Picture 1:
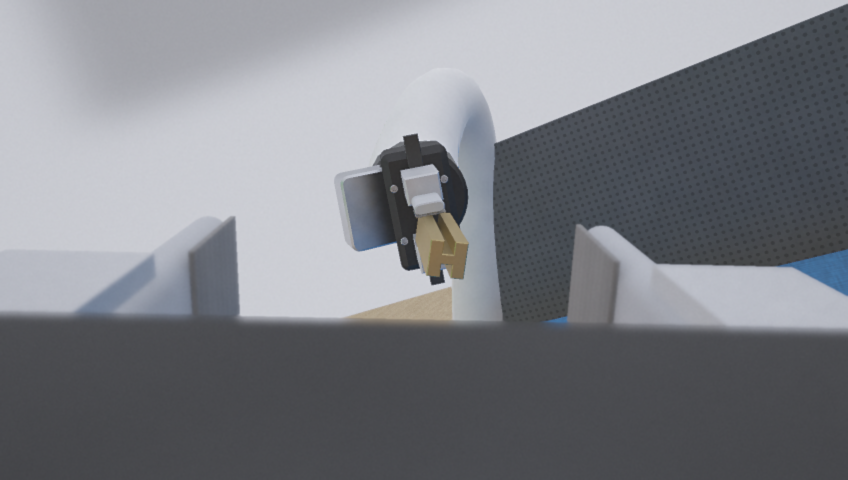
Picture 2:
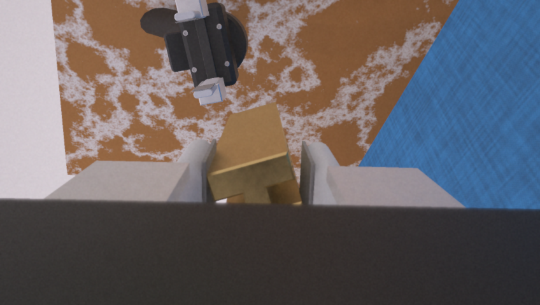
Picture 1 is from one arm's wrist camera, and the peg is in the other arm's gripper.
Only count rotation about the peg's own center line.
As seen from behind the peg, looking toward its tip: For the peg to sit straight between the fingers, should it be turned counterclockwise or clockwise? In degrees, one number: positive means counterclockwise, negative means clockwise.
-18

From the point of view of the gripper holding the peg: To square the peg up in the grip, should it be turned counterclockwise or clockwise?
clockwise

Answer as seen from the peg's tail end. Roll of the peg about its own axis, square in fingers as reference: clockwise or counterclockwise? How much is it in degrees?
18° counterclockwise

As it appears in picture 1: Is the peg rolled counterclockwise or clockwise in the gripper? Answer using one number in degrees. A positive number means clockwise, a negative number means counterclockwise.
18
